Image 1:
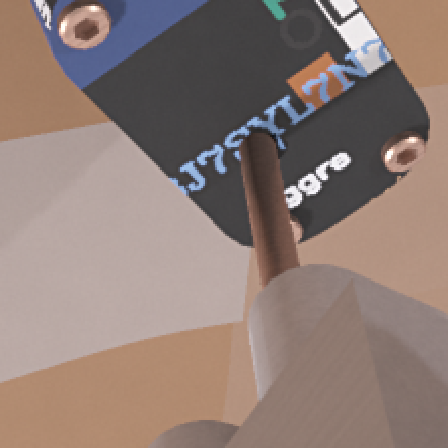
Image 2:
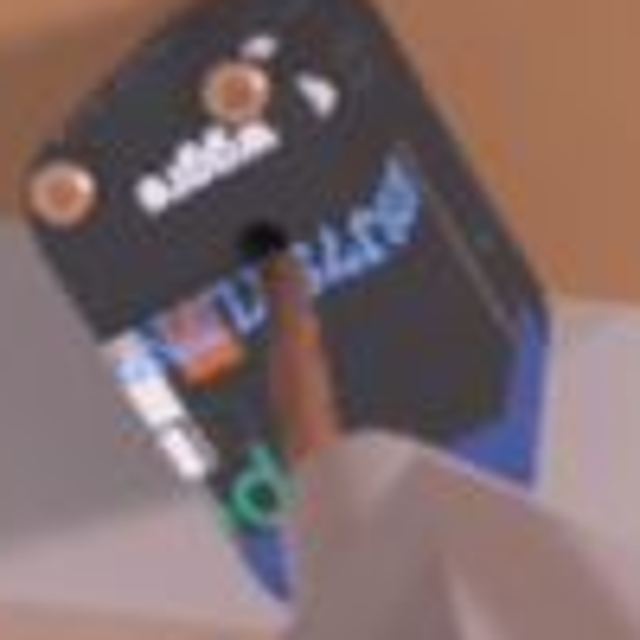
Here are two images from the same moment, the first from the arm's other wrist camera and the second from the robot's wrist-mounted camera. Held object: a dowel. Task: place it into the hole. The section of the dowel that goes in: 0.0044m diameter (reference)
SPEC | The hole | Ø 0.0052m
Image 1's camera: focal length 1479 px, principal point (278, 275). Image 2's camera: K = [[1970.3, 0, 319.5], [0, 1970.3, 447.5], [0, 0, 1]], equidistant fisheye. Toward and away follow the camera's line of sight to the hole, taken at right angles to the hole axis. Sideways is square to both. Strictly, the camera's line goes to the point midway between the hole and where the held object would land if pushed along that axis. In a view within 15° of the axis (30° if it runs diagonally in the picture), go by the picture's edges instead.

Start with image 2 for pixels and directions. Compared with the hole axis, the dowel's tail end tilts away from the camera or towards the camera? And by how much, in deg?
away, 4°

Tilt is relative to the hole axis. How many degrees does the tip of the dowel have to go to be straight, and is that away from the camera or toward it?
4°, away from the camera

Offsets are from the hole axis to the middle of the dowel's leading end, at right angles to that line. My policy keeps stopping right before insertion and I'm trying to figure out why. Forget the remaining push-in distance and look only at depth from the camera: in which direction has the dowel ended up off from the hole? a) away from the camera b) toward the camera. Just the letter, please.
a

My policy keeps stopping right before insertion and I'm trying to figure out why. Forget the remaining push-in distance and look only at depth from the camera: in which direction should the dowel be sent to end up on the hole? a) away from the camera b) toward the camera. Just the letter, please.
b

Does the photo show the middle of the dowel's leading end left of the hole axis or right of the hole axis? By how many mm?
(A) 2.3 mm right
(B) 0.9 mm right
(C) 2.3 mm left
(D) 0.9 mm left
A

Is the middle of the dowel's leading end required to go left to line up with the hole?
yes
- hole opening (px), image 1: (267, 150)
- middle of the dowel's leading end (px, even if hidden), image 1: (256, 146)
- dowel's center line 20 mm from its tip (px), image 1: (274, 240)
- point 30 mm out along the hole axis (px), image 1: (362, 327)
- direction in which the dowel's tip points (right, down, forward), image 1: [-0.11, -0.59, 0.80]
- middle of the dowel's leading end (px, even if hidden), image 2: (279, 269)
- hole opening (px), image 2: (262, 248)
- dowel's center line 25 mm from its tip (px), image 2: (308, 430)
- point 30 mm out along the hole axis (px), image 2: (195, 375)
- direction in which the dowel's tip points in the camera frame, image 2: [-0.11, -0.59, 0.80]
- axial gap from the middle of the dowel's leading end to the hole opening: 0.7 mm
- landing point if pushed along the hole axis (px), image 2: (281, 266)
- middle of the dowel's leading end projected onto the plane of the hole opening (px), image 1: (254, 142)

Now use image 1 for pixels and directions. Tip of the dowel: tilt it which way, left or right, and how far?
9° to the left

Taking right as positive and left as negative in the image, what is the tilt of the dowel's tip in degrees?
9°
